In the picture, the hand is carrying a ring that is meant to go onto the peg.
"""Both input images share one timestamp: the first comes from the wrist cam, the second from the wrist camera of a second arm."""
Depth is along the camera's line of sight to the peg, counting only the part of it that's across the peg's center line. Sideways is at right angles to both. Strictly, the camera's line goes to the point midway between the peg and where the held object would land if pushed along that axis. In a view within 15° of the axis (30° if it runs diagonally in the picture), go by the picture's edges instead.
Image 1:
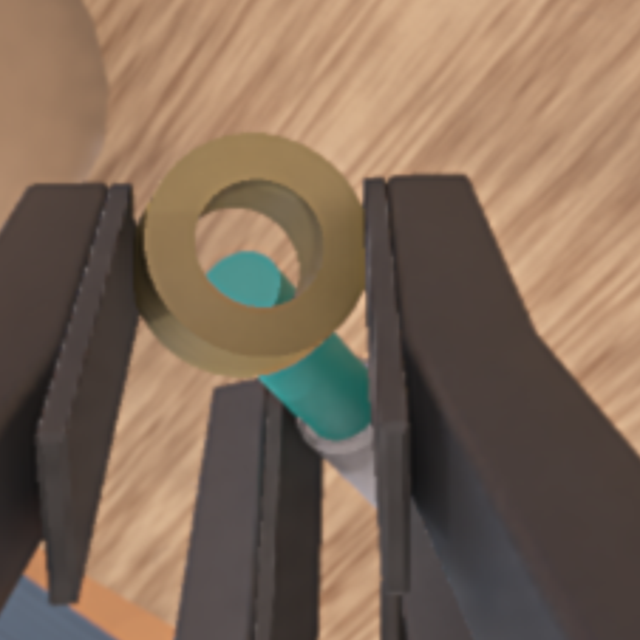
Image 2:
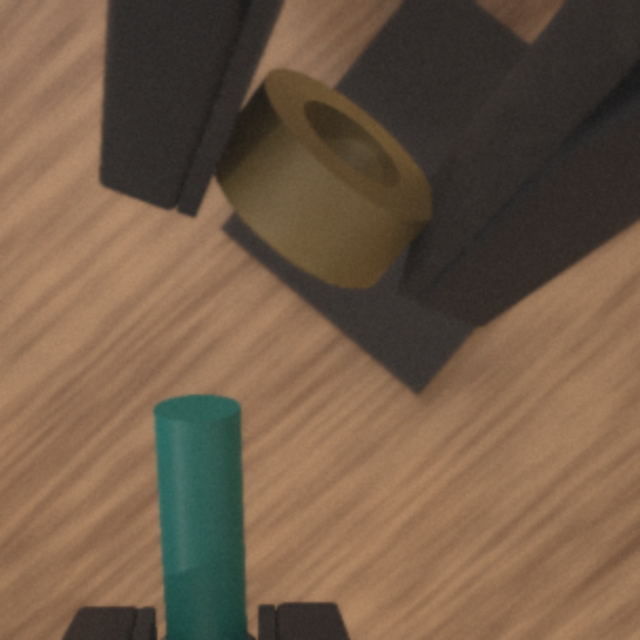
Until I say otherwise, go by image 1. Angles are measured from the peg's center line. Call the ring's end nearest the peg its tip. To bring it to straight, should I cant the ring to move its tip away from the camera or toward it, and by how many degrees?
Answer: Tip toward the camera, 36°
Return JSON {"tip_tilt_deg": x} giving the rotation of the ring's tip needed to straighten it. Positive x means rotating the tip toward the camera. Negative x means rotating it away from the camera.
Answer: {"tip_tilt_deg": 36}
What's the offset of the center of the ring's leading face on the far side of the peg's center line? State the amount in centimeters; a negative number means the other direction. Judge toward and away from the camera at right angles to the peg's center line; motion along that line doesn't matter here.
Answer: -1.23
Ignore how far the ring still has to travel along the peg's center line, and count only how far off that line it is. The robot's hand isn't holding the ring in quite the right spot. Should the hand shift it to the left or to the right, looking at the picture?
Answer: It should shift it to the left.
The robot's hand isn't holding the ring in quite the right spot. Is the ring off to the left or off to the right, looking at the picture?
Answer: It's off to the right.
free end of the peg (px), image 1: [238, 291]
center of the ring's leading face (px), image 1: [237, 268]
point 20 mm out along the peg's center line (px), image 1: [123, 170]
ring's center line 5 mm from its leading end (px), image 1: [253, 250]
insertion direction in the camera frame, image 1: [0.36, 0.55, 0.75]
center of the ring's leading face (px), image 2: [295, 215]
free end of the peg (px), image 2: [197, 407]
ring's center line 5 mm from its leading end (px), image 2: [336, 164]
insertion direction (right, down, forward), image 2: [0.02, 0.92, 0.39]
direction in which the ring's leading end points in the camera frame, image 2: [-0.58, 0.62, 0.53]
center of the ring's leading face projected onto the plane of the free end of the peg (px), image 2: [297, 440]
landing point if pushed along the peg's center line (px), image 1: [333, 372]
